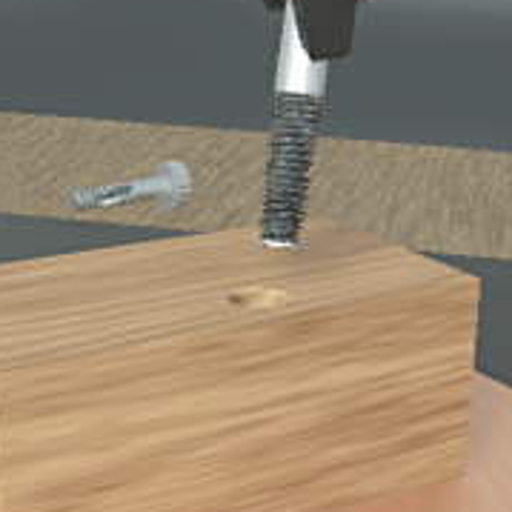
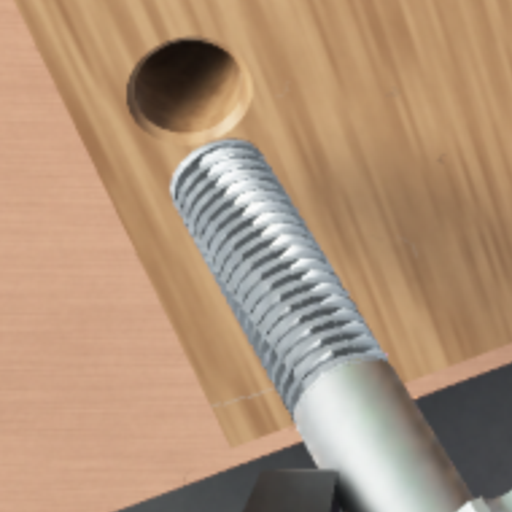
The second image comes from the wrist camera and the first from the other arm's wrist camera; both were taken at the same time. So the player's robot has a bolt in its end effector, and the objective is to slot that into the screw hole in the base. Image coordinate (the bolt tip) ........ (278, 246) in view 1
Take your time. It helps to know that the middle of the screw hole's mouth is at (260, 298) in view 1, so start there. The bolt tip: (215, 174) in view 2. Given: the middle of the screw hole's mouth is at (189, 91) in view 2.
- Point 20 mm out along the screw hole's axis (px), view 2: (211, 202)
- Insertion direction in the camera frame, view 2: [-0.23, -0.48, 0.85]

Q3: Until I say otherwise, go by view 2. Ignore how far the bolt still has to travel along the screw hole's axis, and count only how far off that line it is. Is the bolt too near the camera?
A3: No

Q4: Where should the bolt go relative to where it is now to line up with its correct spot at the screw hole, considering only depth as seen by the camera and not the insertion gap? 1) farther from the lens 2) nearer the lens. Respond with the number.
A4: 2
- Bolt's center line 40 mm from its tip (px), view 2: (397, 488)

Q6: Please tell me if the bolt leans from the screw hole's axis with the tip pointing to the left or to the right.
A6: Left

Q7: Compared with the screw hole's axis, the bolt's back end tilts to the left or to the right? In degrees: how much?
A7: Right, 14 degrees

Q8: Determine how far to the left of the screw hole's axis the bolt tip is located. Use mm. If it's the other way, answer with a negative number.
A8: -1

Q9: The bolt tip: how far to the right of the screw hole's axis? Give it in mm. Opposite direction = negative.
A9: 1
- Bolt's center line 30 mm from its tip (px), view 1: (299, 94)
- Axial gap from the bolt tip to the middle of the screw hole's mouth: 10 mm
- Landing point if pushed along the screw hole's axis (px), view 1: (276, 294)

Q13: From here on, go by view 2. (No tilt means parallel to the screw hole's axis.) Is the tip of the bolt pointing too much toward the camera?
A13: Yes

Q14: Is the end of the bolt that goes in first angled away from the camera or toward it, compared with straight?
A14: toward
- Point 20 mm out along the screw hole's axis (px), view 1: (263, 198)
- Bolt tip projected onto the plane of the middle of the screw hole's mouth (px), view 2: (205, 122)

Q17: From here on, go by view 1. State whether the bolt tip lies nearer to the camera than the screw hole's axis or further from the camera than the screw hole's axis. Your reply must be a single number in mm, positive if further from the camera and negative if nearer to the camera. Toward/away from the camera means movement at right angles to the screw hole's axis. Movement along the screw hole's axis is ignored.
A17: 2

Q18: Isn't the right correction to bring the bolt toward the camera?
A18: Yes
